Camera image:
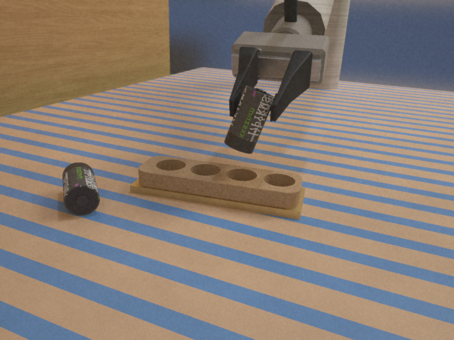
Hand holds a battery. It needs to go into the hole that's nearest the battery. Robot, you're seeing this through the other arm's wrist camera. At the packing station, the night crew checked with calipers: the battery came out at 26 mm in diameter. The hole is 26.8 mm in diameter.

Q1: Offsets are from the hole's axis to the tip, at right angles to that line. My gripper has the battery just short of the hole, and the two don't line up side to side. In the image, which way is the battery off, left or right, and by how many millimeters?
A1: Left, 4.2 mm
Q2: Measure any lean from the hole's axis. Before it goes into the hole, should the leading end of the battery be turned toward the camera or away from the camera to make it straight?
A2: away
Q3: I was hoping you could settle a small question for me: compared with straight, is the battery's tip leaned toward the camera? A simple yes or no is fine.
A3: Yes
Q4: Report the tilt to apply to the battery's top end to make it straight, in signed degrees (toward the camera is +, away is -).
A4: +6°
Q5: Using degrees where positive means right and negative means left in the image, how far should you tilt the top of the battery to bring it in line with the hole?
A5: -19°
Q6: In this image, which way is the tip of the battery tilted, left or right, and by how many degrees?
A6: Left, 19 degrees
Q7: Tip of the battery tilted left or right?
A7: Left
